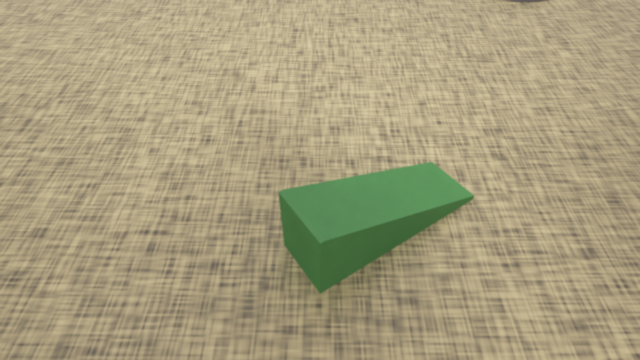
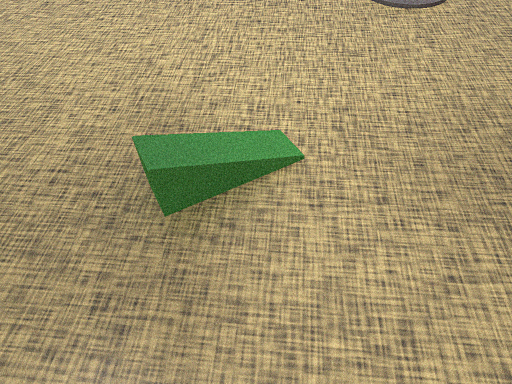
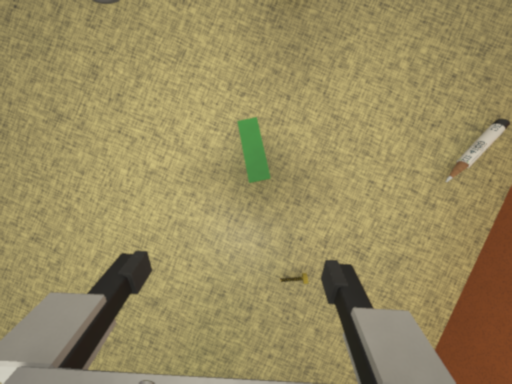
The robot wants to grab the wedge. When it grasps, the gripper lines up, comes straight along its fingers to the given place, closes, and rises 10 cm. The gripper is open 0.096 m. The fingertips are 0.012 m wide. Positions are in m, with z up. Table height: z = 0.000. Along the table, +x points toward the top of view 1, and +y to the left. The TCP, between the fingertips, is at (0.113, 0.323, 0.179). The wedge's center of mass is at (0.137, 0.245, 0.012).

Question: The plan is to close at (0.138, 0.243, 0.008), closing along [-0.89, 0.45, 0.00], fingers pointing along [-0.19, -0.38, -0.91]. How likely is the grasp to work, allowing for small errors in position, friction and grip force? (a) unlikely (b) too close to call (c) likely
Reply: b
